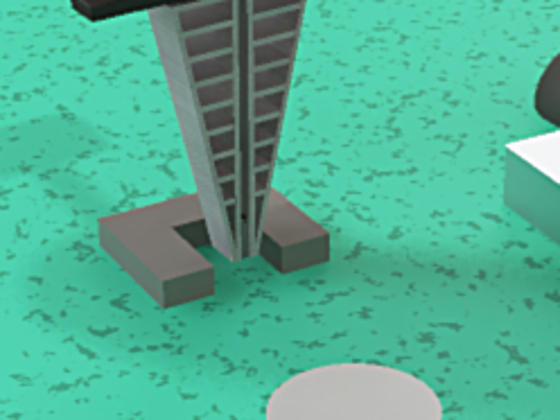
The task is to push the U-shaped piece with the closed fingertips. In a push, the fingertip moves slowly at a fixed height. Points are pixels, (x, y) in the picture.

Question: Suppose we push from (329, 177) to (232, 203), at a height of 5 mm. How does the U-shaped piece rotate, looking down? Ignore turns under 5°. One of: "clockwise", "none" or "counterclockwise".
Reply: counterclockwise
